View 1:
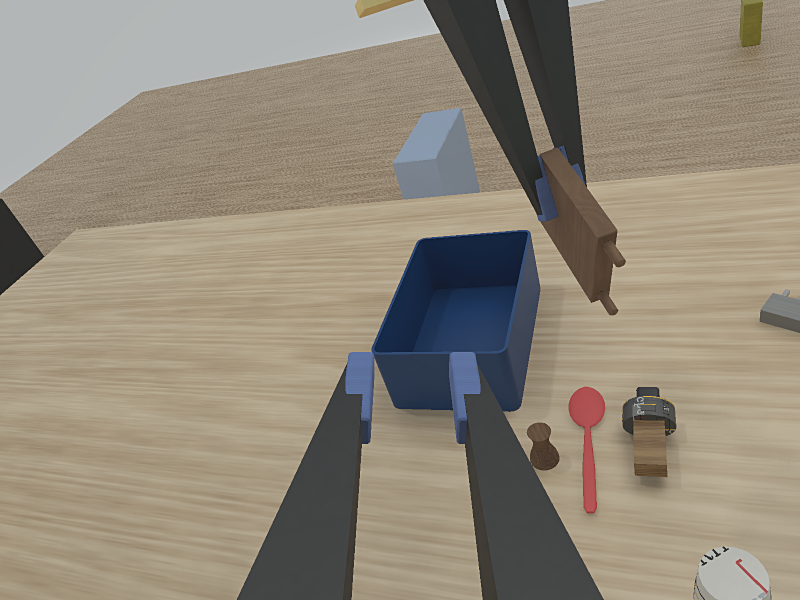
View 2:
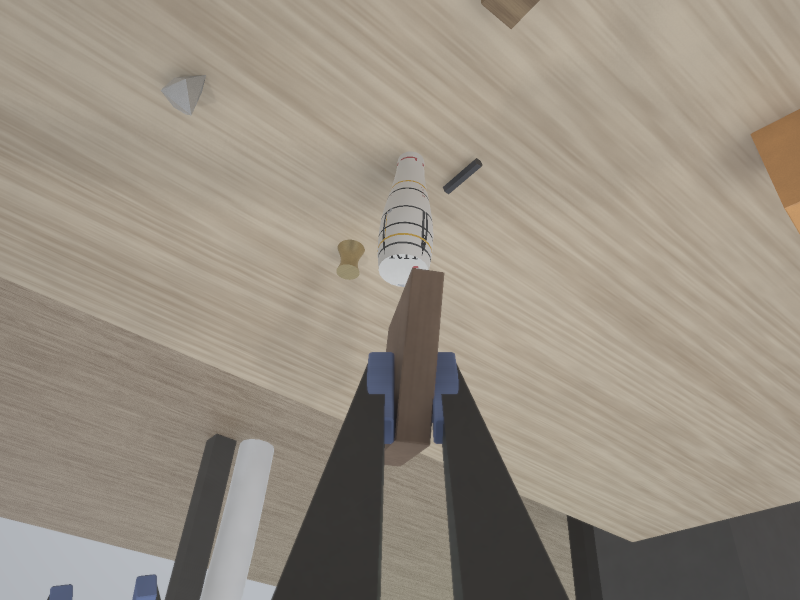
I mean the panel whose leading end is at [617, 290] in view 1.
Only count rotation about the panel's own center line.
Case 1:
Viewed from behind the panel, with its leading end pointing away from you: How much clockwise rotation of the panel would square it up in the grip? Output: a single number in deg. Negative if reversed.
-6

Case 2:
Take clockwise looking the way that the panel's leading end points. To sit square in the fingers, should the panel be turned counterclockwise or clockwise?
counterclockwise

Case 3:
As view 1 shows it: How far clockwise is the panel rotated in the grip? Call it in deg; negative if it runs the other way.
-6

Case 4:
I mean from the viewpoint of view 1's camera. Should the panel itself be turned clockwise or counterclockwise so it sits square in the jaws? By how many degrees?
clockwise, 6°
